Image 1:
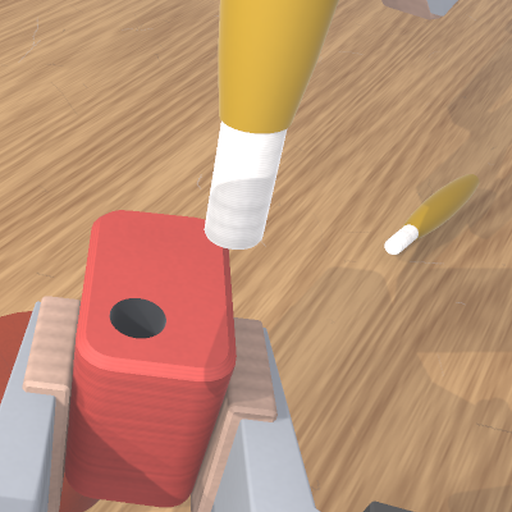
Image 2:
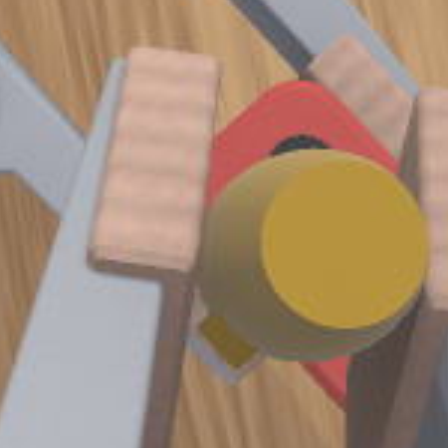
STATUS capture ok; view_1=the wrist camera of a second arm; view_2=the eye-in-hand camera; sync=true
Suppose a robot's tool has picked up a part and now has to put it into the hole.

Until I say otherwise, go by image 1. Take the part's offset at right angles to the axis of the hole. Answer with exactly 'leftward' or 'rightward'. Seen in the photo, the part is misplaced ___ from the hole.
rightward
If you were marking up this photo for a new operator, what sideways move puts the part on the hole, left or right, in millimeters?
Left, 8.5 mm
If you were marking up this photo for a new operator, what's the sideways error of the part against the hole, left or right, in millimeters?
Right, 8.5 mm
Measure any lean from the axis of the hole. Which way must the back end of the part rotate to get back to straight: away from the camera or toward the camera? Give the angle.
Toward the camera, 4°
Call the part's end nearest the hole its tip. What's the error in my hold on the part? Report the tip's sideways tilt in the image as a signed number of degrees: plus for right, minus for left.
4°
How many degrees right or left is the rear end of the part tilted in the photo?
4° left.
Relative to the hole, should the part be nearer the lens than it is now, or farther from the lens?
Nearer
